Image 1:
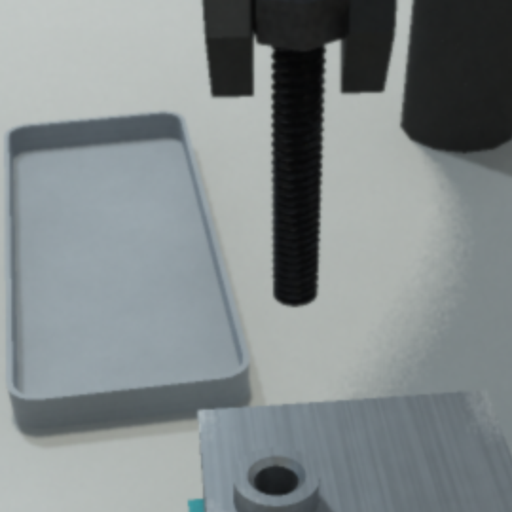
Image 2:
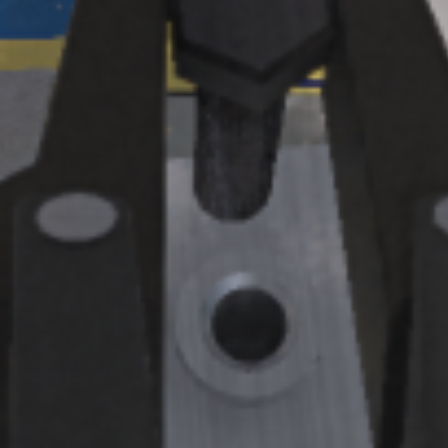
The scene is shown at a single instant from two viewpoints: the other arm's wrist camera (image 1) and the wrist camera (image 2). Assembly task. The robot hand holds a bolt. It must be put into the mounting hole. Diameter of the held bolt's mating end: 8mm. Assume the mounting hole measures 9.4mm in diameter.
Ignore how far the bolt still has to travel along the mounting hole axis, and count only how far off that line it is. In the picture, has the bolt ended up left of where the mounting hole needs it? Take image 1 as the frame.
No

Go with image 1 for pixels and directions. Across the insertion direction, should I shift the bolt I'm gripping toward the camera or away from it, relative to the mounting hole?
I should shift it away from the camera.

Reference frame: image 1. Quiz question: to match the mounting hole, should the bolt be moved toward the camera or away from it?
Away from it

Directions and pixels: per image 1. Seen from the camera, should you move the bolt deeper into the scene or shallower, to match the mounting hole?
Deeper
